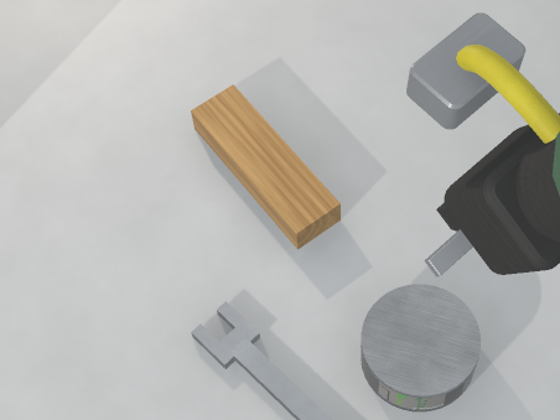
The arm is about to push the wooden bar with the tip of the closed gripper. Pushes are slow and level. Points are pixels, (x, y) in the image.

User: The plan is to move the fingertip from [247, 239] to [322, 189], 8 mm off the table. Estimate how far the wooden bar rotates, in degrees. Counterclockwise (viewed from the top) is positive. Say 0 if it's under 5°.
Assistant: 36
